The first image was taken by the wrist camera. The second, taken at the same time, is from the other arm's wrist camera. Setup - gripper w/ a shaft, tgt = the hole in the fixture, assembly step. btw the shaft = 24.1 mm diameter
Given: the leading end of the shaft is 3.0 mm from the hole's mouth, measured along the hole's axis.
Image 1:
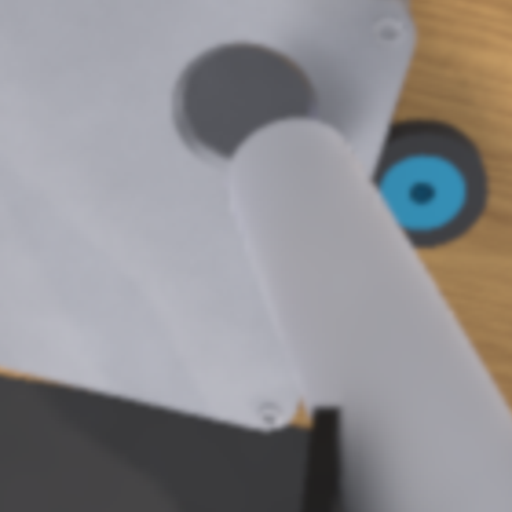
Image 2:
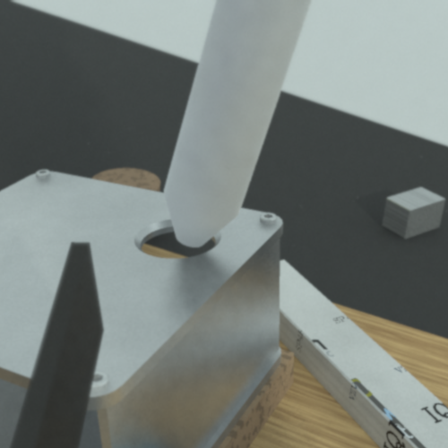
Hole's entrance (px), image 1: x=244, y=110
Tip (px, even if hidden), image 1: x=274, y=145
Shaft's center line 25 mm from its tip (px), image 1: x=305, y=207
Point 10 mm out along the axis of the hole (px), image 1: x=237, y=133
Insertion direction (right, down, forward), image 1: [0.06, -0.65, 0.76]
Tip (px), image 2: x=190, y=239
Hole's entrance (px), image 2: x=177, y=237
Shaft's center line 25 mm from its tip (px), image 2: x=211, y=170
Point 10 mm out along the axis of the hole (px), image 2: x=175, y=209
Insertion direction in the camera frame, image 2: [0.04, 0.89, 0.46]
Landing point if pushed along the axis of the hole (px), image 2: x=190, y=247
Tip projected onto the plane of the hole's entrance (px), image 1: x=276, y=138
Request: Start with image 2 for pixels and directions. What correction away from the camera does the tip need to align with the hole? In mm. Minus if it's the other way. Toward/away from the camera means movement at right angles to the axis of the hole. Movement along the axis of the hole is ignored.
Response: 7
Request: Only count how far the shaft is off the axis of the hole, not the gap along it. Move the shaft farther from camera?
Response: Yes
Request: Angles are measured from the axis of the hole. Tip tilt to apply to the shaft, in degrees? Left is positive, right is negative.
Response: -17.4°
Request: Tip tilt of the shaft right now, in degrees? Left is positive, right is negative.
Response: +17.4°
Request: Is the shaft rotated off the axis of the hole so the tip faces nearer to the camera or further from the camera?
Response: Further
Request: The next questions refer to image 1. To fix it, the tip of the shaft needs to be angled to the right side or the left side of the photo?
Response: It needs to be angled to the right side.
